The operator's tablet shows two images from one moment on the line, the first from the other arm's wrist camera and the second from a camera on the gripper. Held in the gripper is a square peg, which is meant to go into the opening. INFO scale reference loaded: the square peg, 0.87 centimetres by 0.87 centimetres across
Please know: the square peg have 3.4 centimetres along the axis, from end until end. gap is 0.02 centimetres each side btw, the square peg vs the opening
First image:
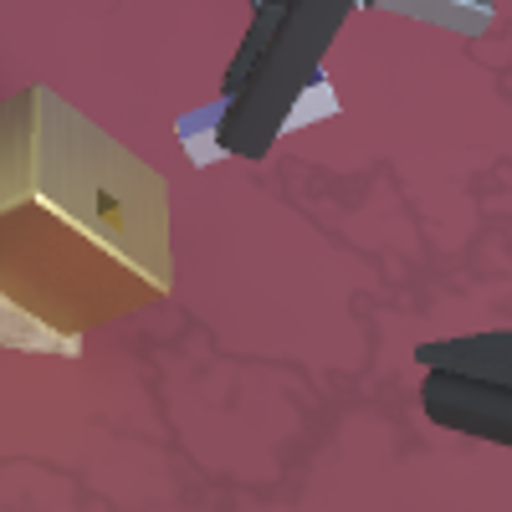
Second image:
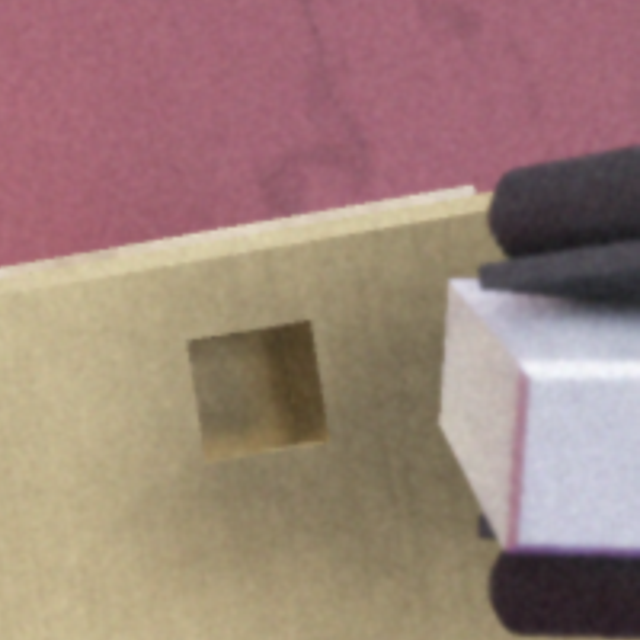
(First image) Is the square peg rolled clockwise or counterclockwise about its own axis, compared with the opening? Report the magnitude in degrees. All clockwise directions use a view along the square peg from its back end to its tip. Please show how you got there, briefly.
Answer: Across its tip, its midline runs from [177, 131] to [191, 155]
Matched to the opening, that would run from [177, 133] to [191, 153]
So it's rolled about 10° clockwise
Final answer: Clockwise, 10°
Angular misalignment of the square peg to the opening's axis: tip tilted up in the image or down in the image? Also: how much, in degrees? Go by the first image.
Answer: Up, 4°
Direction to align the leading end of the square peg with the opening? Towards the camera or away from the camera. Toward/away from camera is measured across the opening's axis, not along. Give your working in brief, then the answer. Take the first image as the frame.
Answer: The first image: tip at [184, 143], opening at [109, 209]
The second image: tip at [521, 352], opening at [258, 391]
Let g be the gap along the axis, d the offset away from the first image's camera, and s the offset downward in the first image
s ≈ -6.0 mm
In the first image it looks 22.1 mm out along the axis: 0.87 g + 0.5 d = 22.1
In the second image it looks 15.2 mm out along the axis: 0.25 g - 0.66 d - 0.71 s = 15.2
Solving: g = 28.7 mm, d = -5.7 mm
Final answer: Away
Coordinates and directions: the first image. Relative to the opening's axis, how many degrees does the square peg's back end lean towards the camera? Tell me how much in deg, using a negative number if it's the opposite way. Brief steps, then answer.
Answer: If it were straight, the square peg would be seen about 64° from end-on
It's seen about 81° from end-on
Its back end leans 81 - 64 = 17° away from the camera, so its tip points towards the camera
Final answer: -17
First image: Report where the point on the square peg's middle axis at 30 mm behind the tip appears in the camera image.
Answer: [310, 92]
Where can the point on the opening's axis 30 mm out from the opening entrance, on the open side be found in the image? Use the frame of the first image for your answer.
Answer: [211, 160]
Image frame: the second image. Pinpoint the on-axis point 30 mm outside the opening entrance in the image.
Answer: [386, 374]
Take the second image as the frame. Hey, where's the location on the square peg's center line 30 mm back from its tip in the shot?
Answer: [602, 444]
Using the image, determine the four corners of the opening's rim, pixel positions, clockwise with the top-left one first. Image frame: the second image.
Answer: [186, 341], [310, 319], [330, 442], [205, 463]
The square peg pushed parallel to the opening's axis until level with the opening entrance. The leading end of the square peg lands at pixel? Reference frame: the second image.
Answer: [372, 373]
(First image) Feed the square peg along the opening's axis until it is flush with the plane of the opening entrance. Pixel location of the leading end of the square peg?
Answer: [86, 192]
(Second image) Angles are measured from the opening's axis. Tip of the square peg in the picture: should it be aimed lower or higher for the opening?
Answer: lower
